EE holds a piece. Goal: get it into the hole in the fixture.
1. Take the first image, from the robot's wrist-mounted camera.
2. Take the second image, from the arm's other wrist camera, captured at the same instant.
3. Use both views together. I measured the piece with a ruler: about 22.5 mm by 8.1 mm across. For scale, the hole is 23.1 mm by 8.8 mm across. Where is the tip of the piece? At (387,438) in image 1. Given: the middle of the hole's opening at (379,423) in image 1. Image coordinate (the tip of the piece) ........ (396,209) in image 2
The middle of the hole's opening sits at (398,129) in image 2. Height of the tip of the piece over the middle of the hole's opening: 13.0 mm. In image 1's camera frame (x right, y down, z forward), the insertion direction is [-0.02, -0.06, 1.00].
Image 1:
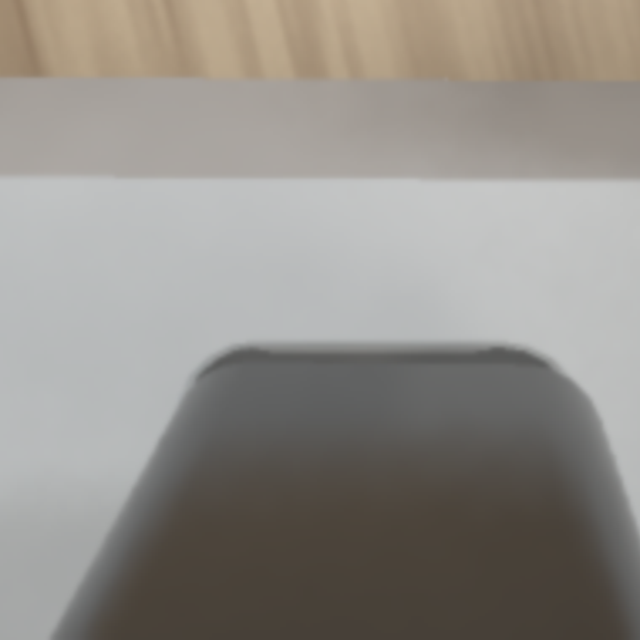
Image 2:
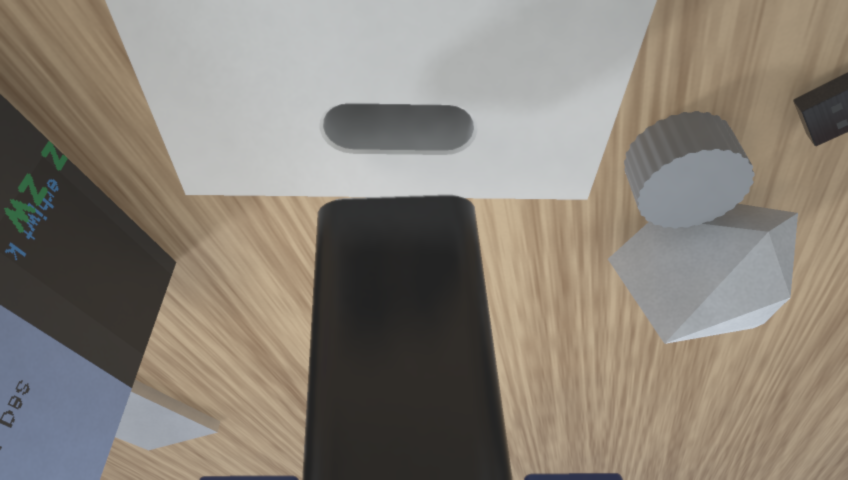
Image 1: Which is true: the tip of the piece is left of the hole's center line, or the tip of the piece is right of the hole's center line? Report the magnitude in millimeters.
0 mm
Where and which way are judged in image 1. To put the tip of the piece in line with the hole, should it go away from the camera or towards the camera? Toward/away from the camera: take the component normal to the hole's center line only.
Away
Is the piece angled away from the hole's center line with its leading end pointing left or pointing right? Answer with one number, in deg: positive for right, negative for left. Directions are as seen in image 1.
3
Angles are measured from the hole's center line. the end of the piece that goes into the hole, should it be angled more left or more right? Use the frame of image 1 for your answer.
left
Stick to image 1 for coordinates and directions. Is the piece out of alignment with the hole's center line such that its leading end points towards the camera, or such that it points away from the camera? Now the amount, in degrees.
7 degrees away
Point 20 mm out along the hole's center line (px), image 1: (388,575)
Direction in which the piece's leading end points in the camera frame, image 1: [0.03, 0.05, 1.00]
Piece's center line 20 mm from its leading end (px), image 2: (401,338)
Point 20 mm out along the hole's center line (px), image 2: (395,227)
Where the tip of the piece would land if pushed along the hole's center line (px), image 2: (398,150)
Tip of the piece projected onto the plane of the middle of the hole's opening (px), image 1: (381,355)
